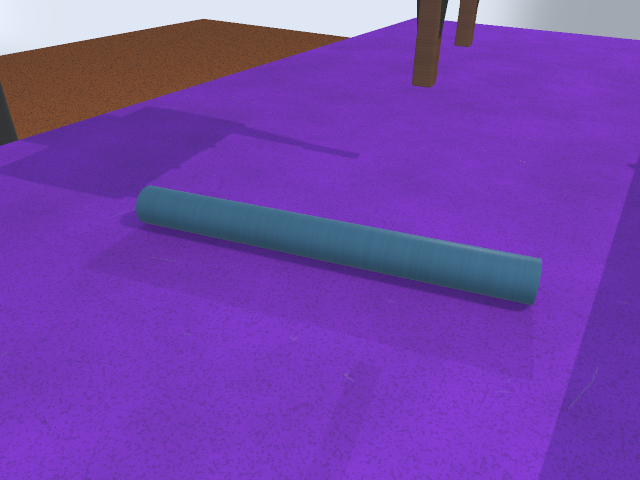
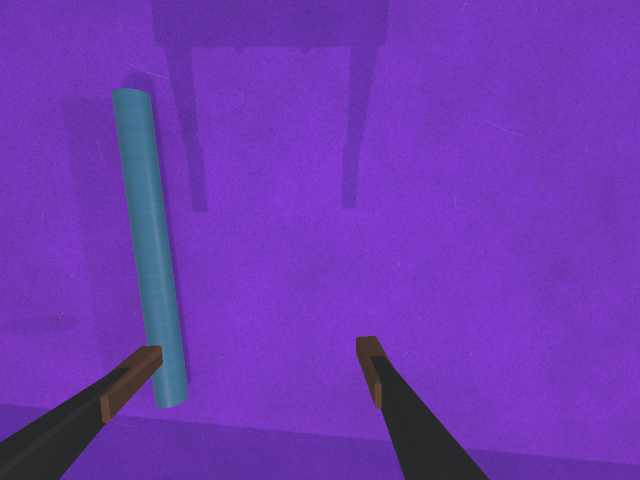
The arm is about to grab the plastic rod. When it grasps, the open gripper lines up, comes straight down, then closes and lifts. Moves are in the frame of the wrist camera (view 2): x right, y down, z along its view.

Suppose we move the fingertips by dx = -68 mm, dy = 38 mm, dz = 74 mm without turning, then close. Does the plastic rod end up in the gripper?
Yes.

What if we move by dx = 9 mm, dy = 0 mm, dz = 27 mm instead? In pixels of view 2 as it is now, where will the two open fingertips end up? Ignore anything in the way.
(206, 335) and (366, 328)

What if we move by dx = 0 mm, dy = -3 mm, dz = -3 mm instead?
(158, 351) and (356, 342)
